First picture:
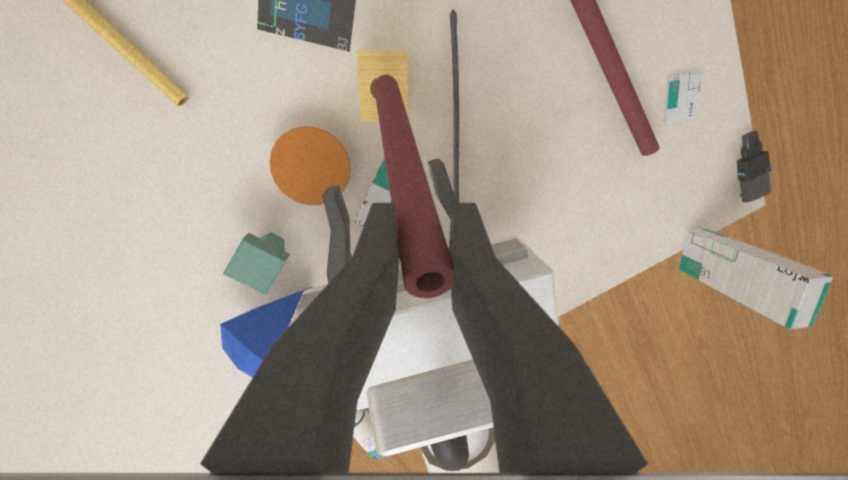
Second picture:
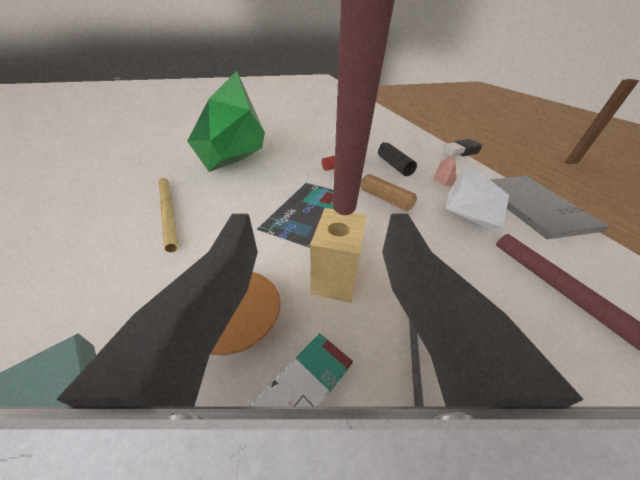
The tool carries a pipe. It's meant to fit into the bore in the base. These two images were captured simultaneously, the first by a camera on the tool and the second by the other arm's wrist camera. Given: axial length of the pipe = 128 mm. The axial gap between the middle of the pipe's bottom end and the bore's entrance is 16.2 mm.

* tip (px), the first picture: (386, 87)
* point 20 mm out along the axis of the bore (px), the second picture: (341, 198)
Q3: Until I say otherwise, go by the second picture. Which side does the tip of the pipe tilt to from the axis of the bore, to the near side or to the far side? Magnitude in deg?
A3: far side, 21°
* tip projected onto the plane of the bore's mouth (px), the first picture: (385, 89)
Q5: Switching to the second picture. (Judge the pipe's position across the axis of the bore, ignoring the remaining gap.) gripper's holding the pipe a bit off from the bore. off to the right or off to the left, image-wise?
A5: to the right
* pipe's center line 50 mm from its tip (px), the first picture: (396, 131)
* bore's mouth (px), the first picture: (381, 89)
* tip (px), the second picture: (344, 205)
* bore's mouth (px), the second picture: (338, 229)
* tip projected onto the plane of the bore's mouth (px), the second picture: (342, 229)
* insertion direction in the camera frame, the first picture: [-0.12, -0.35, 0.93]
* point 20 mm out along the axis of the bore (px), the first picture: (381, 86)
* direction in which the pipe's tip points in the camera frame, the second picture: [0.02, 0.46, 0.89]
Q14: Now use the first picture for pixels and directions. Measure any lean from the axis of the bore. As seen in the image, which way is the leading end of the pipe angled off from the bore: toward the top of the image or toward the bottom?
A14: top
